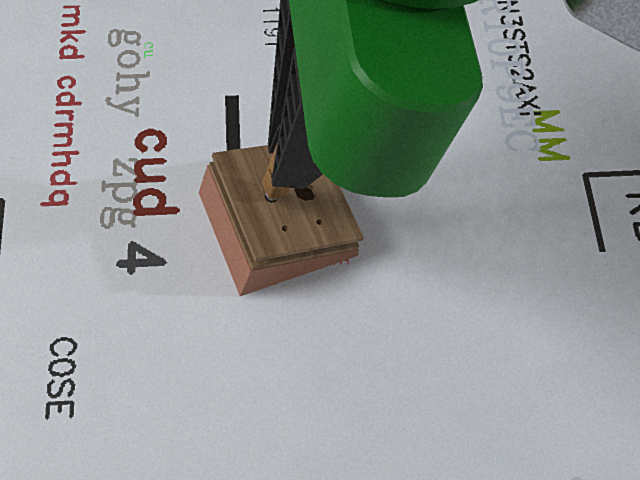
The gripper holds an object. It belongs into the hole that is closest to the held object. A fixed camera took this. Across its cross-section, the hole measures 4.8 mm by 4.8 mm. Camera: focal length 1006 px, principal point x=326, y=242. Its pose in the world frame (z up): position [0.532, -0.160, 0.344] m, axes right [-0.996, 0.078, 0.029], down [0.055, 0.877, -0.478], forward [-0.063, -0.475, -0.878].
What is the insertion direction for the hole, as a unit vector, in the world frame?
[0.26, 0.08, -0.96]
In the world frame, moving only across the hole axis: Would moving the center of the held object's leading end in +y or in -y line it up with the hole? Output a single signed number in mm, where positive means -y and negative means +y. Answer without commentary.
0.0
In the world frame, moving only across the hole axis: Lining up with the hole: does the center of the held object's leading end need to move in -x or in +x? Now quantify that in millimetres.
0.0 mm
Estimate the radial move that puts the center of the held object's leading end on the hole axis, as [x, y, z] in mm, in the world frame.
[0.0, 0.0, 0.0]
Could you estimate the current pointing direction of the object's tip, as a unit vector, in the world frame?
[0.26, 0.08, -0.96]
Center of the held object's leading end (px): x=271, y=197
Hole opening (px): x=271, y=197
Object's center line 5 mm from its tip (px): x=274, y=189
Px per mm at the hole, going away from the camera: 2.1
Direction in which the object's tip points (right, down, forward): [-0.28, 0.55, 0.79]
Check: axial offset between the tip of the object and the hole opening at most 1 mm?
Yes
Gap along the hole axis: 0.2 mm
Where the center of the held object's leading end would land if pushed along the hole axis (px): x=271, y=197
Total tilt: 0.3 degrees
